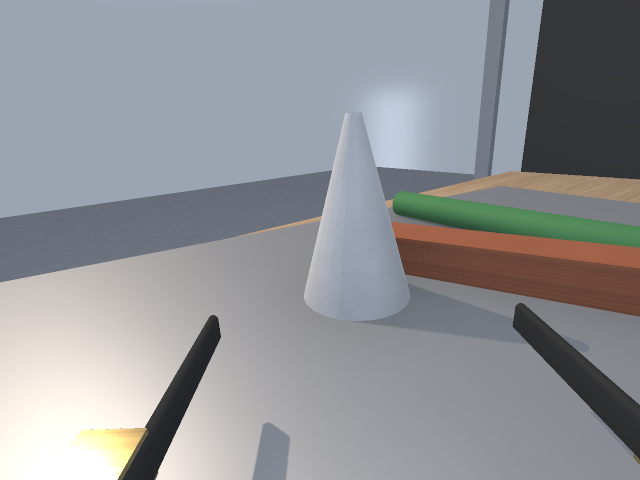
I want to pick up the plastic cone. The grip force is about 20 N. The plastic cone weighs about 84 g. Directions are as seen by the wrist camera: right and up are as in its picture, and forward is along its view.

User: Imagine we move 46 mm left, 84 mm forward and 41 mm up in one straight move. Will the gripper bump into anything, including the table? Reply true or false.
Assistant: true

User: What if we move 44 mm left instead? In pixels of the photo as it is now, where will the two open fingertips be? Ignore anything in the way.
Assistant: (86, 326) and (377, 315)

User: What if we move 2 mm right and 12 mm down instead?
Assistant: (225, 361) and (518, 350)

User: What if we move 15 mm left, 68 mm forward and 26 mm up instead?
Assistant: (227, 245) and (410, 237)

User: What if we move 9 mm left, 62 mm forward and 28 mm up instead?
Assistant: (238, 241) and (426, 233)

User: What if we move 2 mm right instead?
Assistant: (225, 326) and (518, 315)

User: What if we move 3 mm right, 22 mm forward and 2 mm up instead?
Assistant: (243, 307) and (488, 297)
